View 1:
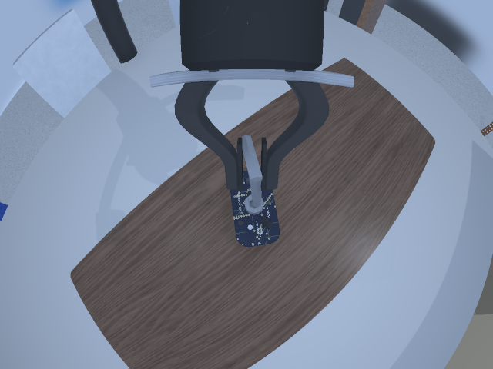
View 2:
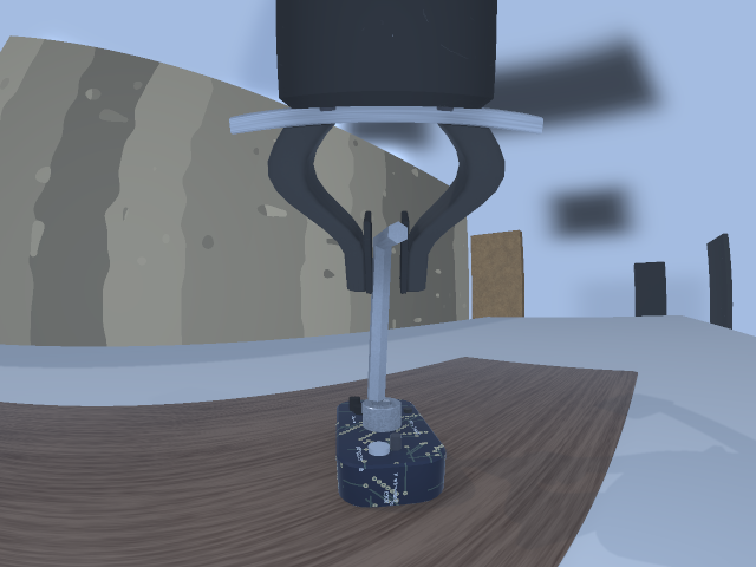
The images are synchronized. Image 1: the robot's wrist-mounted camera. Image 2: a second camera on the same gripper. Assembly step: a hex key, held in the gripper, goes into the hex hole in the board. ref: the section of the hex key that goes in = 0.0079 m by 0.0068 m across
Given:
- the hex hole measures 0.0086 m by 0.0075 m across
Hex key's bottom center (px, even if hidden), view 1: x=257, y=203
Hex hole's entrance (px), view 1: x=254, y=203
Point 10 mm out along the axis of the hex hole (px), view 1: x=254, y=200
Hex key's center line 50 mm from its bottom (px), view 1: x=255, y=183
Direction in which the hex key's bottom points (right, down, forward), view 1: [0.04, 0.35, 0.94]
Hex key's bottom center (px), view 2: x=376, y=399
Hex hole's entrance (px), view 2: x=381, y=402
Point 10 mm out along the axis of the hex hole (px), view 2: x=381, y=380
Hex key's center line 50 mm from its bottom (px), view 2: x=380, y=282
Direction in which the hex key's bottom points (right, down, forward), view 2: [-0.04, 1.00, -0.03]
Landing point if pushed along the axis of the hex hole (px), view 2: x=376, y=402
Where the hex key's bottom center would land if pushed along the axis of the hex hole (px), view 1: x=257, y=203
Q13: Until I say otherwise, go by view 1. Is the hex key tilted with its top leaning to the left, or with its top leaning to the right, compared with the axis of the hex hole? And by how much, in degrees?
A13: Left, 2.5 degrees
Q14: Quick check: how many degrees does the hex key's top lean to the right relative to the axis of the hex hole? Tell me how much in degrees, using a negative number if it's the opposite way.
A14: -2.5
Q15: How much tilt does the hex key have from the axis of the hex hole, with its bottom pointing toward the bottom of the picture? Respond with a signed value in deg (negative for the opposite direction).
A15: 1.7
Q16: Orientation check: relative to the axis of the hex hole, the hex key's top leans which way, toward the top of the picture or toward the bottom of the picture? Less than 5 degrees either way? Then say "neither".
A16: neither
